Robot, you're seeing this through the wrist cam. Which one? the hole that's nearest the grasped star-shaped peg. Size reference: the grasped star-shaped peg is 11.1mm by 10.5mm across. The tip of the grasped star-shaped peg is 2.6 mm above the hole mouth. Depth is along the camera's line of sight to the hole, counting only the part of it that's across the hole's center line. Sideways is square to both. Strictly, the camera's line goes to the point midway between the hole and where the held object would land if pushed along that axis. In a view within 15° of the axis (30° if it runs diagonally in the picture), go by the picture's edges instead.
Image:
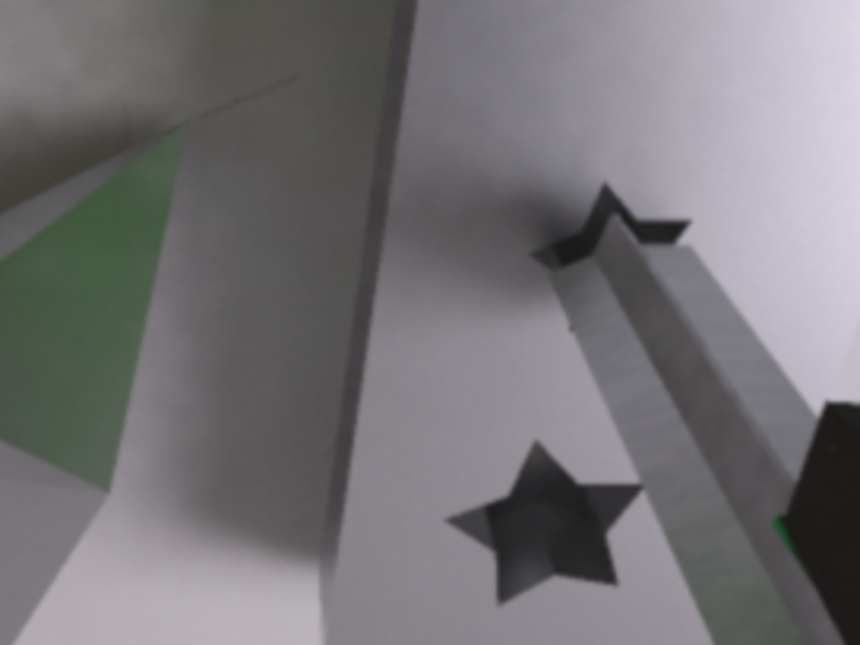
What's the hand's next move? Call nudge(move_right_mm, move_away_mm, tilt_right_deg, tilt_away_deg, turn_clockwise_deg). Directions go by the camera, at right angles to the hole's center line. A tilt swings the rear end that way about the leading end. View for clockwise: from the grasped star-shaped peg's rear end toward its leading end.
nudge(0.2, -0.3, 0, 0, 0)
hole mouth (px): (612, 261)
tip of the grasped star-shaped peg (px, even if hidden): (618, 277)
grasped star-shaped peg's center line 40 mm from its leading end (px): (779, 560)
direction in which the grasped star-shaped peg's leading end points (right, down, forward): [0.05, -0.51, 0.86]
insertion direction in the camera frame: [0.05, -0.51, 0.86]
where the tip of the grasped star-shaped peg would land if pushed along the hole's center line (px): (611, 265)
